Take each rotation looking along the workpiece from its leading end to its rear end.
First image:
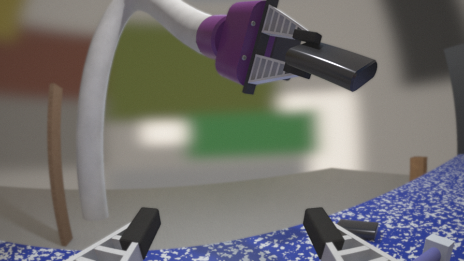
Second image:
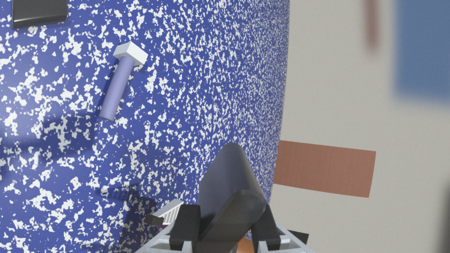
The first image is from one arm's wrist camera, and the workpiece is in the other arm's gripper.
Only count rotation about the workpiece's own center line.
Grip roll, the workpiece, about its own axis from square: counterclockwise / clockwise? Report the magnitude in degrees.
counterclockwise, 32 degrees

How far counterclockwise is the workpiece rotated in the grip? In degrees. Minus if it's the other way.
+32

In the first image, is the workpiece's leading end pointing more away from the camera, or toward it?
toward
